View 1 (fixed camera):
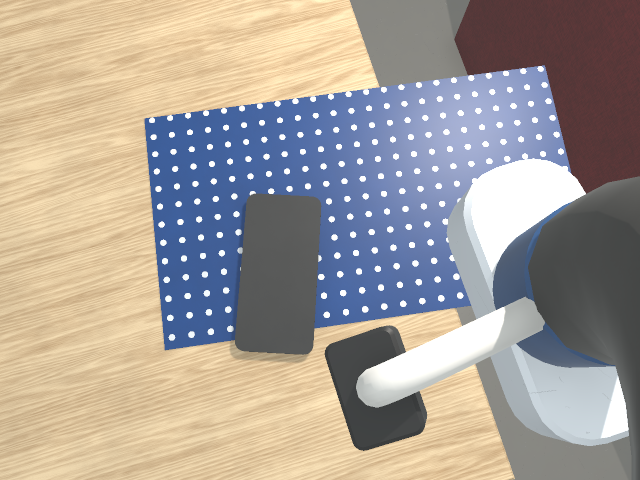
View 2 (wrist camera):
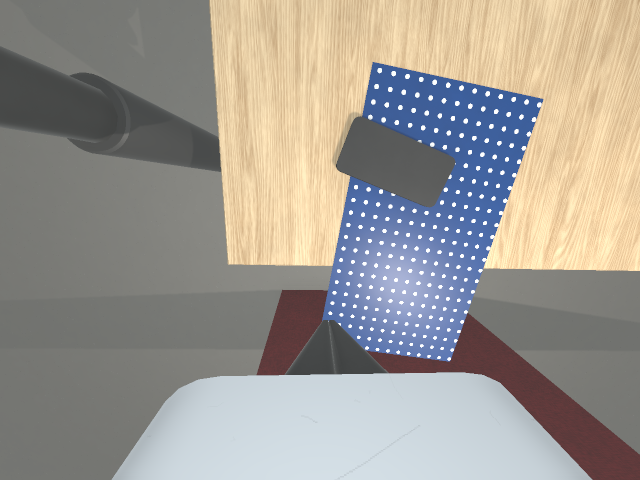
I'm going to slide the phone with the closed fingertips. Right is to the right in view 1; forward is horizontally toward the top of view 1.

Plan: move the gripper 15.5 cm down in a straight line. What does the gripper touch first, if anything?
Nothing
